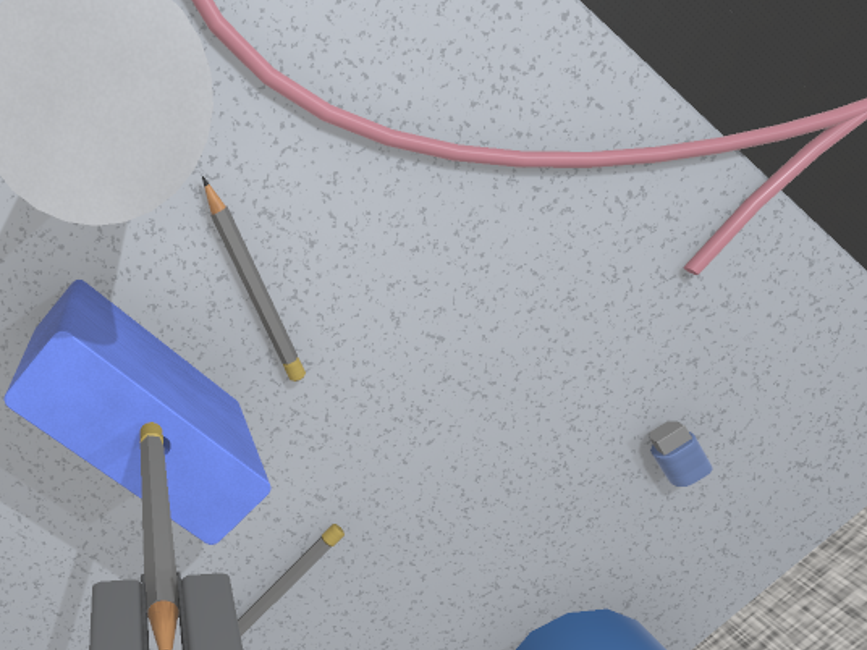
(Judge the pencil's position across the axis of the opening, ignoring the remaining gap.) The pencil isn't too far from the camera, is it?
No, it isn't.

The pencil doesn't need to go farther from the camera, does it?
Yes, it does.

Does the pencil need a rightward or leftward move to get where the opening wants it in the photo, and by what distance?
Rightward, 2.0 mm
